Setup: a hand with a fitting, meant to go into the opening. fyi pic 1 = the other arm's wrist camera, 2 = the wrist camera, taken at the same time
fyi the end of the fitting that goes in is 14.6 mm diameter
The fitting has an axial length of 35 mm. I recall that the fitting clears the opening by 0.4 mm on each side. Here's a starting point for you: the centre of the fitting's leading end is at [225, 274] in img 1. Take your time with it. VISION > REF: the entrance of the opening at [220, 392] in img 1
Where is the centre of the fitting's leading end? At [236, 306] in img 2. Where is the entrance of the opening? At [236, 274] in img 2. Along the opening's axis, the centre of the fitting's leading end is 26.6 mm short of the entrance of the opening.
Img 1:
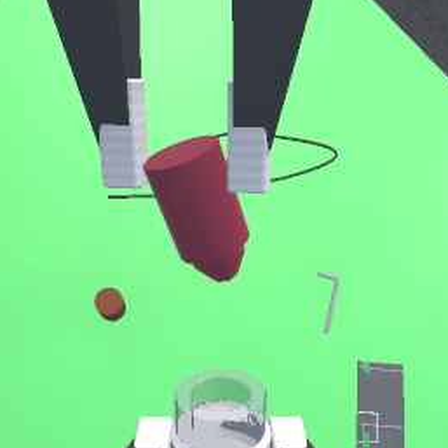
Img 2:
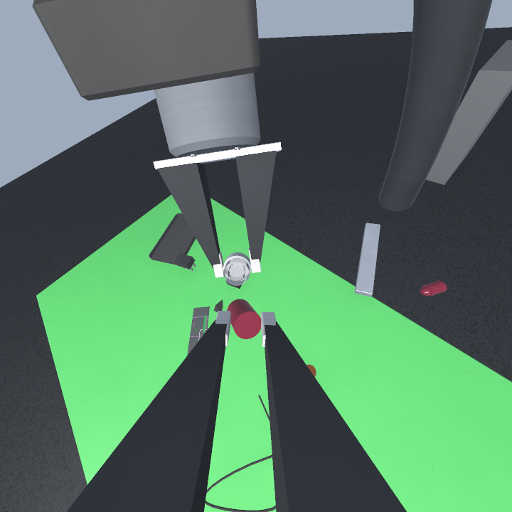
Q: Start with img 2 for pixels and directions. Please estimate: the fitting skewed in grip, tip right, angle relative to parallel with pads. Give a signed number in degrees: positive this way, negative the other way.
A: -16
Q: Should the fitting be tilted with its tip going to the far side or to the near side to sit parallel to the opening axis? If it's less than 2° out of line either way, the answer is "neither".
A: near side
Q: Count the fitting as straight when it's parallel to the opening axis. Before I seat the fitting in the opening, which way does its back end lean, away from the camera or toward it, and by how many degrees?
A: Toward the camera, by 14 degrees.
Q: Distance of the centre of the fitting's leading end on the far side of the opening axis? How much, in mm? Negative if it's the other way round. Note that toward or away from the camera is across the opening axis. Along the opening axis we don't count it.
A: +16.9
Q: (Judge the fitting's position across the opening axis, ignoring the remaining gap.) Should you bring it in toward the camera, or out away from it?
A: In toward the camera
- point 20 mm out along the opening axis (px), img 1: [220, 323]
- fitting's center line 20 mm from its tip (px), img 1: [201, 209]
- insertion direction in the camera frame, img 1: [0.00, 0.92, 0.38]
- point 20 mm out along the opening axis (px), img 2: [234, 284]
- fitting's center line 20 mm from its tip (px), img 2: [242, 316]
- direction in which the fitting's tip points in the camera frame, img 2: [-0.29, -0.13, 0.95]
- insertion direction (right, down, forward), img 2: [0.00, -0.34, 0.94]
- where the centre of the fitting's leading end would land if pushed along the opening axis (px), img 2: [238, 290]
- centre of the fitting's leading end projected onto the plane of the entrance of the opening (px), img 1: [225, 359]
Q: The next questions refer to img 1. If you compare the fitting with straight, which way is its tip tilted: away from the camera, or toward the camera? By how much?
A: Away from the camera, 9 degrees
